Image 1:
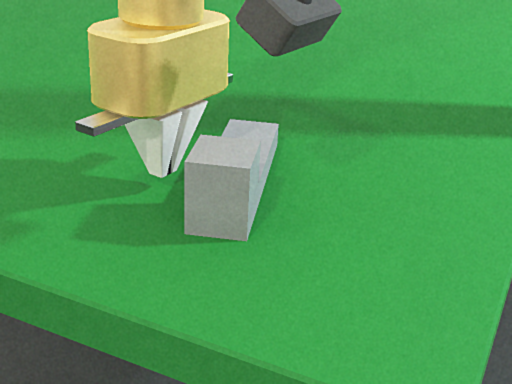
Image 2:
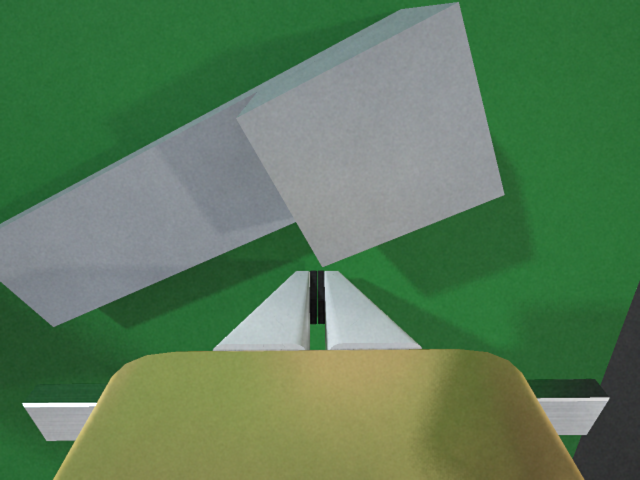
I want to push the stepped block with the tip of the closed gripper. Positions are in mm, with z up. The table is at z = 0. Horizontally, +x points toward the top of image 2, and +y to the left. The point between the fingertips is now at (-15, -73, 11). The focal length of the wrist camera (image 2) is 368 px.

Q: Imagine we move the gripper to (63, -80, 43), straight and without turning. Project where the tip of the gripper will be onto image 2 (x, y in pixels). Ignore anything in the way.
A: (356, 35)

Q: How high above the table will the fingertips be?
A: 43 mm

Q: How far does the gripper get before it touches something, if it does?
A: About 22 mm
